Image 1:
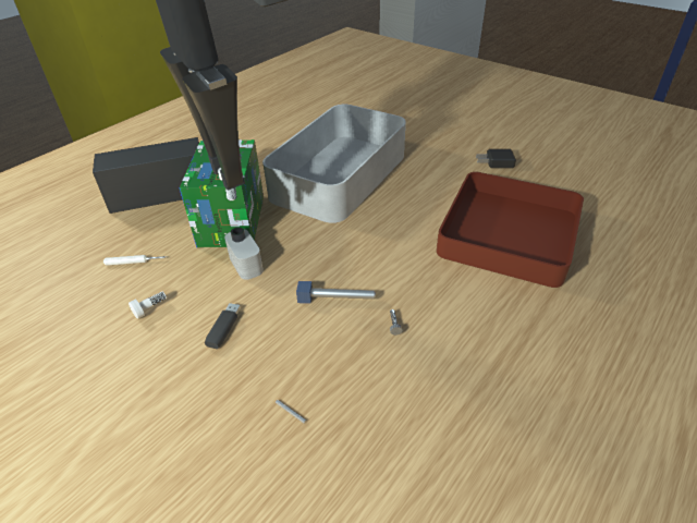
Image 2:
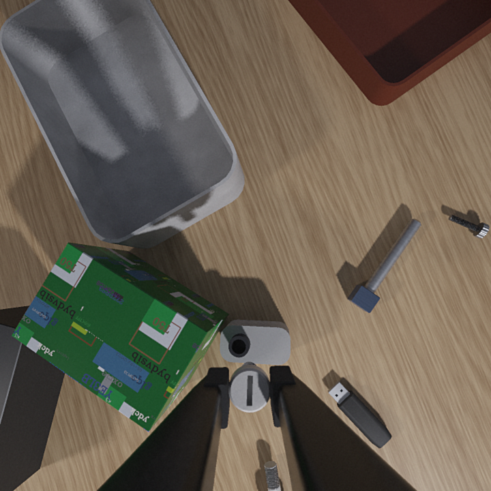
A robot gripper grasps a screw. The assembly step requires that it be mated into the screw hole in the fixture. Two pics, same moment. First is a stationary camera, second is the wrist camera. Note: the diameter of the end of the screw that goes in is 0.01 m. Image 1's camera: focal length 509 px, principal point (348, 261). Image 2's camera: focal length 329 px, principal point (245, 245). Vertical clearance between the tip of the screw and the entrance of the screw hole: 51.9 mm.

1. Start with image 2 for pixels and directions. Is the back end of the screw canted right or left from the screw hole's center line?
Right
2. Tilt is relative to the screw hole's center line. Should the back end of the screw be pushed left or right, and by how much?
Left, 5°
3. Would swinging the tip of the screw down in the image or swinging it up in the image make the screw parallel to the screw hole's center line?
Up
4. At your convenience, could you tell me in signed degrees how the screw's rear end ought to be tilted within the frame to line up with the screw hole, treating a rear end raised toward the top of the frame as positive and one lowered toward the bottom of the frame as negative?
-2°
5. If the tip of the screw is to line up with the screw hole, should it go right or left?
Left
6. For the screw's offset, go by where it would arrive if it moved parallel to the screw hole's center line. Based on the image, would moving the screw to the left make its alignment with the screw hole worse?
No
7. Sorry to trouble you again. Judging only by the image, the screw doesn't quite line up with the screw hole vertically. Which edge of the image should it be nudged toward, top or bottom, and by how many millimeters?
Top, 1.2 mm
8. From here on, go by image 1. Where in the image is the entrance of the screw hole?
(237, 231)
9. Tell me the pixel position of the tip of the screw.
(231, 197)
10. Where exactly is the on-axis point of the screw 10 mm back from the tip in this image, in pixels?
(230, 189)
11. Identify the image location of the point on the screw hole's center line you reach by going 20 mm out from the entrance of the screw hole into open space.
(234, 216)
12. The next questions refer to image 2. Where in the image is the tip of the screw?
(249, 370)
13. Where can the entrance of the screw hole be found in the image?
(238, 346)
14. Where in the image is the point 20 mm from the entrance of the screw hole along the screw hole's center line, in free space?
(235, 353)
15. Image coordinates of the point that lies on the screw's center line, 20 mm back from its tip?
(249, 381)
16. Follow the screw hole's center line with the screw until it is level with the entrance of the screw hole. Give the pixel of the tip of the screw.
(255, 348)
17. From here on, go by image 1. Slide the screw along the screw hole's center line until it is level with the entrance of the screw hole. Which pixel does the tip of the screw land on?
(240, 237)
